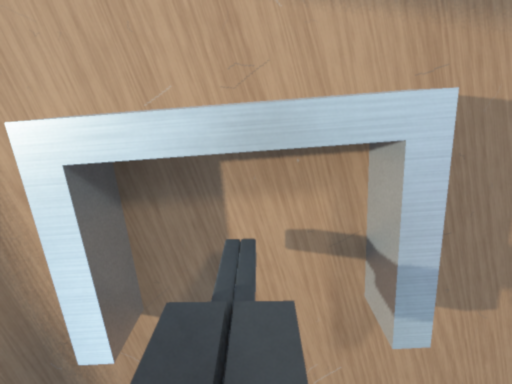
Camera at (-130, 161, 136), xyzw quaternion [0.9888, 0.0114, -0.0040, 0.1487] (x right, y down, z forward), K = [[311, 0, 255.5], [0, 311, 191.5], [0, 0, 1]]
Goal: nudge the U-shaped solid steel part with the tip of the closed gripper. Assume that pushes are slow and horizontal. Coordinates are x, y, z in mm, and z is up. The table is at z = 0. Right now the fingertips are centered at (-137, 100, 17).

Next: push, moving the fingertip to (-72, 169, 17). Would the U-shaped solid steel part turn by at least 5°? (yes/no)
yes

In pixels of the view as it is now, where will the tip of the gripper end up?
(425, 77)

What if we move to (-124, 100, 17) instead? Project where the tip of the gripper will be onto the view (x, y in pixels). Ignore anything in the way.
(270, 249)

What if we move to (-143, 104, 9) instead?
(228, 230)

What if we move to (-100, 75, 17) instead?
(322, 300)

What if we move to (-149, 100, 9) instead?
(214, 238)
